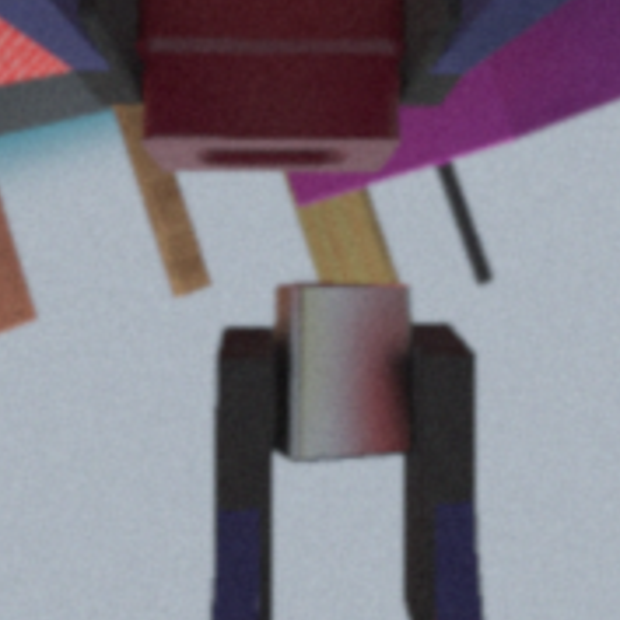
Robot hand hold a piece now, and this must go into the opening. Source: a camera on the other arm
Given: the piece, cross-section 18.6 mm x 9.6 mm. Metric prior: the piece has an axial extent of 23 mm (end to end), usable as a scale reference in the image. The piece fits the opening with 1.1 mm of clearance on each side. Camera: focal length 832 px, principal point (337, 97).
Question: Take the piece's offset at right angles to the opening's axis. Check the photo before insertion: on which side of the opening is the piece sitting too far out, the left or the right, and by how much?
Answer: The right, 11 mm
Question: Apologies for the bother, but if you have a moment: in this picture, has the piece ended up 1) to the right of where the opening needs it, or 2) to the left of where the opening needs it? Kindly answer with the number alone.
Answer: 1
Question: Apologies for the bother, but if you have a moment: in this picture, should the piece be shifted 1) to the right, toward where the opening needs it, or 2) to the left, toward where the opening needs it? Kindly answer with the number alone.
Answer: 2
